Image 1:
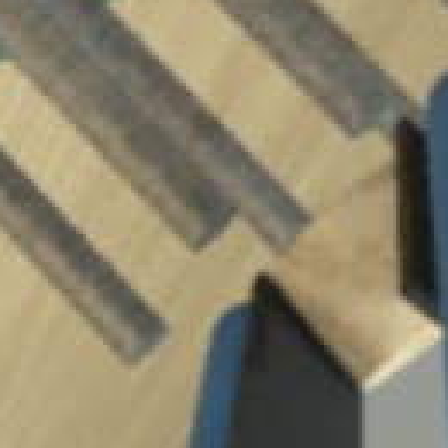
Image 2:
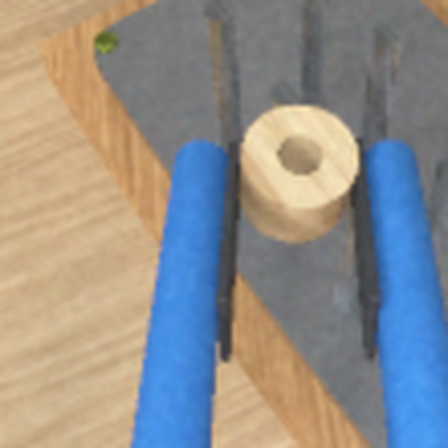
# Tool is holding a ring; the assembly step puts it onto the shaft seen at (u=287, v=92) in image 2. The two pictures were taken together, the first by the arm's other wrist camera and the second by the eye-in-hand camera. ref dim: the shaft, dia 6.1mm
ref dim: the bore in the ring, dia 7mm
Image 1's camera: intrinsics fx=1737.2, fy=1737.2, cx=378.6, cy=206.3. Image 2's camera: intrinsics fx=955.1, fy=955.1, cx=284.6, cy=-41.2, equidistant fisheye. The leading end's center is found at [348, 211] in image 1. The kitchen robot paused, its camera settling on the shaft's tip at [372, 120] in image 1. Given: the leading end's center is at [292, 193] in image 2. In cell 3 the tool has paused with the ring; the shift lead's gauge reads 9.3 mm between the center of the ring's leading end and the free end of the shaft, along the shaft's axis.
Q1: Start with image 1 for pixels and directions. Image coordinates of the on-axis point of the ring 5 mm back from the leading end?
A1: [383, 255]

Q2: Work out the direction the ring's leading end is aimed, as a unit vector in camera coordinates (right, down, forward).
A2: [-0.63, -0.77, 0.15]

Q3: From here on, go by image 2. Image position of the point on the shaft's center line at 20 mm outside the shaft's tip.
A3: [287, 27]

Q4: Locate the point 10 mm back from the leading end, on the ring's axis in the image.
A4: [298, 164]

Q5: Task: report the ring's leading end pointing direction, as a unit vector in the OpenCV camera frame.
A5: [-0.09, 0.65, 0.76]

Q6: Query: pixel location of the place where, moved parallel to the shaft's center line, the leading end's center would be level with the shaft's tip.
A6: [292, 217]

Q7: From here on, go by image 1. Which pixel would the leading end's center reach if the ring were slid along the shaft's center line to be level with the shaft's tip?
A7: [276, 138]

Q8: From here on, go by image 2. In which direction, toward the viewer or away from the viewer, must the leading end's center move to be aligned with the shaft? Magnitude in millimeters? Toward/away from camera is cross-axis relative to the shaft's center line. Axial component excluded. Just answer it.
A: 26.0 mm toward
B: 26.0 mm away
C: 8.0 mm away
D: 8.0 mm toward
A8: B

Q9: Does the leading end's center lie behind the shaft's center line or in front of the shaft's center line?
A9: In front

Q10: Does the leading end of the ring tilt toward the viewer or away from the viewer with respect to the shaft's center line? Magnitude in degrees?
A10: Away, 1 deg

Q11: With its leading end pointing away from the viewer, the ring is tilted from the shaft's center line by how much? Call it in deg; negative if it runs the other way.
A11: 1

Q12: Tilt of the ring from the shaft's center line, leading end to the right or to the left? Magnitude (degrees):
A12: Left, 5 deg

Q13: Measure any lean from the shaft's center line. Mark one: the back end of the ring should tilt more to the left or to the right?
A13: left
